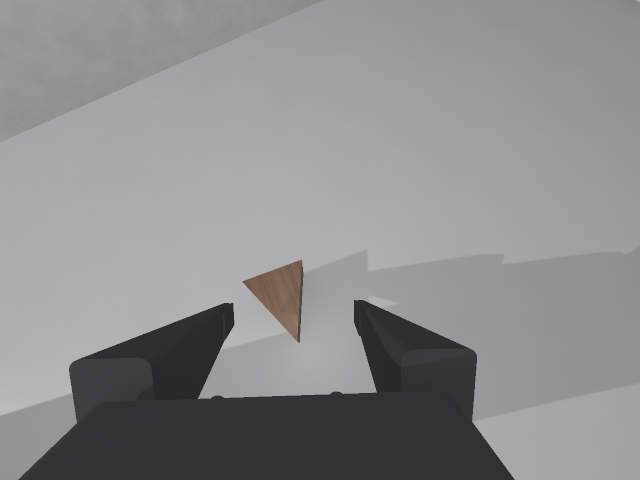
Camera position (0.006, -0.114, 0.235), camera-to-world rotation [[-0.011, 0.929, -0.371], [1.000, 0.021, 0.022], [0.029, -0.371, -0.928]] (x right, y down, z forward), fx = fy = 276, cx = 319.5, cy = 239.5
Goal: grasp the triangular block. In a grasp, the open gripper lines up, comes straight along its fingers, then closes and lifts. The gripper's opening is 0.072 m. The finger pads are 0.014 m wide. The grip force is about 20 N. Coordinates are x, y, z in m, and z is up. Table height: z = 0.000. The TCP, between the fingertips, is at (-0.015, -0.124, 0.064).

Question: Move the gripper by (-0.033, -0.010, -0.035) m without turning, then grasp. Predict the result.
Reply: It's held firmly, and lifts cleanly.

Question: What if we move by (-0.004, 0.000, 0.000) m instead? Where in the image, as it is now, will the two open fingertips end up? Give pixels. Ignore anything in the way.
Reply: (234, 307) and (353, 304)

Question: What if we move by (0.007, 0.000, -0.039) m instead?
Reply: (246, 330) and (346, 327)
